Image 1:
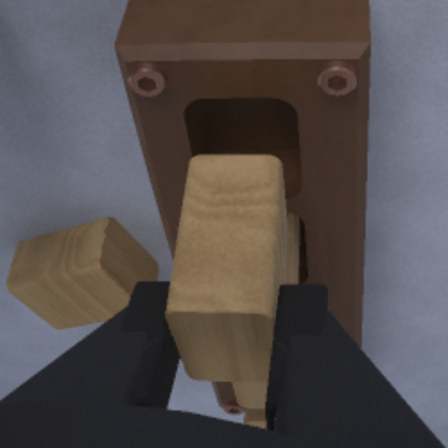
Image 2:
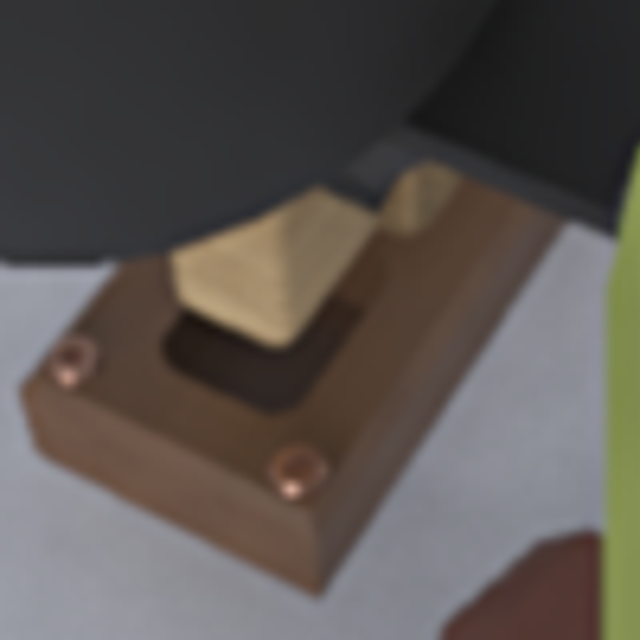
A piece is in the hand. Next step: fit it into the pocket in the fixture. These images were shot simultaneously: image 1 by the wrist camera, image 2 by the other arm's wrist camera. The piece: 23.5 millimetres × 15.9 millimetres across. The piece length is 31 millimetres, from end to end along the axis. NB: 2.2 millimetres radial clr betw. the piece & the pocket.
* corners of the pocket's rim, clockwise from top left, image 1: [180, 98], [296, 97], [303, 199], [201, 199]
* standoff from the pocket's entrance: 10 mm

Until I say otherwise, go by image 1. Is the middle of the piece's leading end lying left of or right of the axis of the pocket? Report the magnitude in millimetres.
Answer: 0 mm
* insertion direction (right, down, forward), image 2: [-0.02, 0.59, 0.81]

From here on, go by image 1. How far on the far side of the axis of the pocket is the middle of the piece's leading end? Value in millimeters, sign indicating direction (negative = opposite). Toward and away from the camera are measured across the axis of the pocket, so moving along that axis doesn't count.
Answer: +2
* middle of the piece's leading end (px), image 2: [279, 254]
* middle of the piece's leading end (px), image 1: [241, 198]

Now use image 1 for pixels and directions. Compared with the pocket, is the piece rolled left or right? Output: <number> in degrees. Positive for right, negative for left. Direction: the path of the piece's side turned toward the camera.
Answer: 0
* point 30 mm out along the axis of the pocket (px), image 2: [262, 151]
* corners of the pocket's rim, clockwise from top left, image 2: [264, 204], [401, 265], [287, 426], [145, 357]
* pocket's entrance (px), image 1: [245, 152]
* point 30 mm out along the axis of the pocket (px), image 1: [230, 290]
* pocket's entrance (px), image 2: [275, 310]
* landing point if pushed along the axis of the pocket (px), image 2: [282, 302]
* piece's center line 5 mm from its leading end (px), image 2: [277, 228]
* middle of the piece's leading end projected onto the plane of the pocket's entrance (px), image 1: [245, 158]

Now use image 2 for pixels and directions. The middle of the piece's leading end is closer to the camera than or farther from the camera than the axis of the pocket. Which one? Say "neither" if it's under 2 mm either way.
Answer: neither

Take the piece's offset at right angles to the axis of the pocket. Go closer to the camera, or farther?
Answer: Closer.

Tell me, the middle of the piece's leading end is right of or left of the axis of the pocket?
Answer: right

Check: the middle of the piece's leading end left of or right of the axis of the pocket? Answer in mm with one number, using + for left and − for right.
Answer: -1
